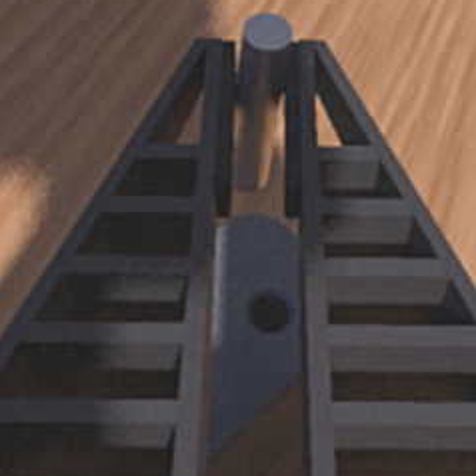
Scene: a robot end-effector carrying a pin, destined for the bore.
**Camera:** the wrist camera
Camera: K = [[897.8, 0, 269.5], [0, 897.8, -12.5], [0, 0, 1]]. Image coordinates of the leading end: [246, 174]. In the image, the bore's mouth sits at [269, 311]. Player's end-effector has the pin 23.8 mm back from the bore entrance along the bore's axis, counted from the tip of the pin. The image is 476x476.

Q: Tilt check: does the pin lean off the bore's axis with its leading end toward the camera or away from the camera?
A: Away
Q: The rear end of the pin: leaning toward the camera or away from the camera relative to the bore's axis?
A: Toward
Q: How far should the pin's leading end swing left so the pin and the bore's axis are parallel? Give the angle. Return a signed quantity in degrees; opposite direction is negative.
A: -4.9
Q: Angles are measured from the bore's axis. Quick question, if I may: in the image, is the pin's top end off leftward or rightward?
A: It is off 4.9° rightward.
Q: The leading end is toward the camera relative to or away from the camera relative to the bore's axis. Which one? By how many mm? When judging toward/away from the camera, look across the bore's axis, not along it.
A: Away, 8 mm
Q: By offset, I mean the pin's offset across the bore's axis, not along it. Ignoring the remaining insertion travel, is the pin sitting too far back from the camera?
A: Yes.
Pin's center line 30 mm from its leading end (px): [266, 42]
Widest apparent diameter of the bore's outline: 41 px
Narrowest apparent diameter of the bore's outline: 38 px
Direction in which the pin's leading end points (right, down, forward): [-0.10, 0.70, 0.70]
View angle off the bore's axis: 30.1°
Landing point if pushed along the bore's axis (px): [246, 265]
